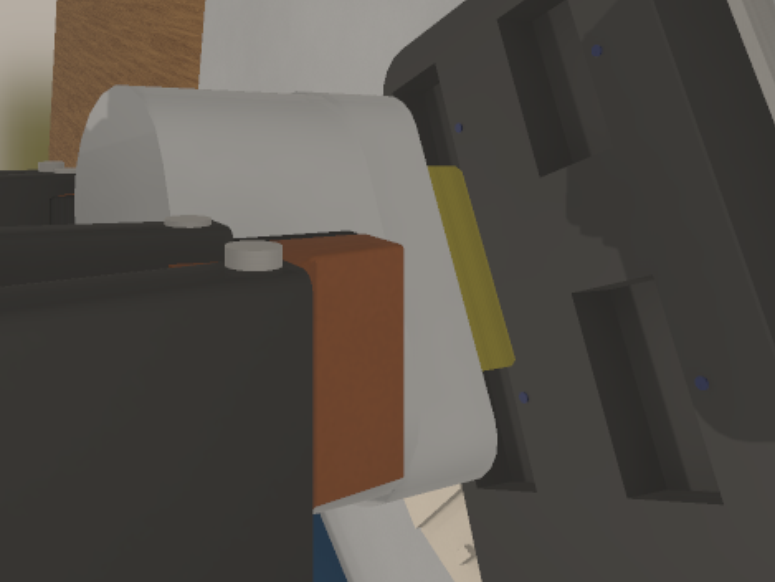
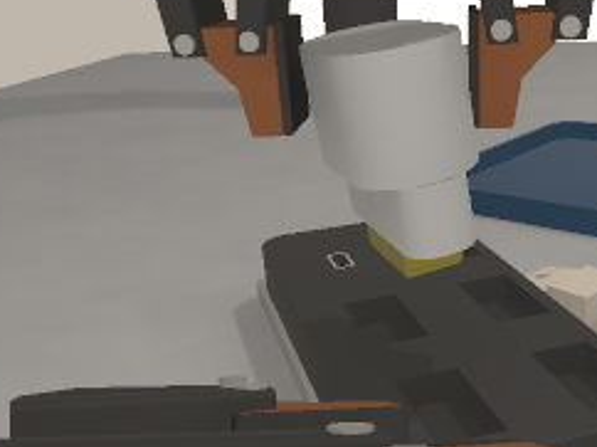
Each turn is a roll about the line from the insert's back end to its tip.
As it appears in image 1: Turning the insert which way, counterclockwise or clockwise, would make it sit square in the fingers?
Clockwise
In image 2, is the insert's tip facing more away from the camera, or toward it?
Away
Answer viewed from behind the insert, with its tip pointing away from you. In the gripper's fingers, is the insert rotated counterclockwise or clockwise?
Counterclockwise
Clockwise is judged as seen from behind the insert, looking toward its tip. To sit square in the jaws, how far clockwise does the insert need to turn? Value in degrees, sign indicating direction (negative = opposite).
24
